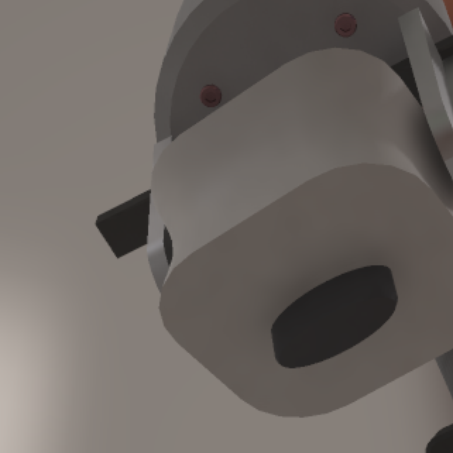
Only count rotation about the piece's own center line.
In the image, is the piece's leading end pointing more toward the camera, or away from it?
Toward
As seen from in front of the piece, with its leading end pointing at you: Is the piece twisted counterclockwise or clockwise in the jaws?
Counterclockwise
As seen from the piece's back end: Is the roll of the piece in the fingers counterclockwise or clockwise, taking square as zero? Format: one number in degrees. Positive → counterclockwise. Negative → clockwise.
-8
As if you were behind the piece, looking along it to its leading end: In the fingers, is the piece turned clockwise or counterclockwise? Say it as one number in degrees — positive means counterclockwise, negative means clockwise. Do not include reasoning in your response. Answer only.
-8
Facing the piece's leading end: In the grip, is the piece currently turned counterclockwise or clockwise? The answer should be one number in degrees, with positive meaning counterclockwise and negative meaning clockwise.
8
